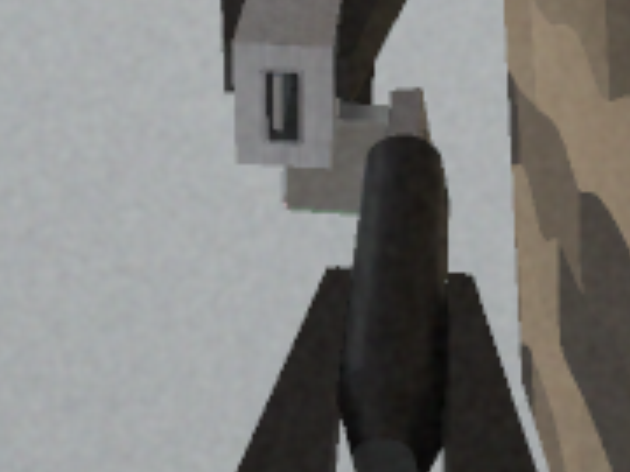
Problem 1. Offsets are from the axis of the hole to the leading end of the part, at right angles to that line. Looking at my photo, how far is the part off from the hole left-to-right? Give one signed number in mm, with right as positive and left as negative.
+18.7 mm
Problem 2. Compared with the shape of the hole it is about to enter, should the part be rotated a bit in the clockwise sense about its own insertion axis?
Yes
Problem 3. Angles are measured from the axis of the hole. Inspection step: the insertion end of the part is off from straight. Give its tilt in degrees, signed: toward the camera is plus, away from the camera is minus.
2°
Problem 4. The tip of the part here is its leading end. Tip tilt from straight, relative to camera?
2° toward the camera.
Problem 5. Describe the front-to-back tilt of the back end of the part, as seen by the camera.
Leaning away from the camera
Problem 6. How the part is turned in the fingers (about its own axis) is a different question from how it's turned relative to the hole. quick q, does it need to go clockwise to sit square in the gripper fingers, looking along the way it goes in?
yes
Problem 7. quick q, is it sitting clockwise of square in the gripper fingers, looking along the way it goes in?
no
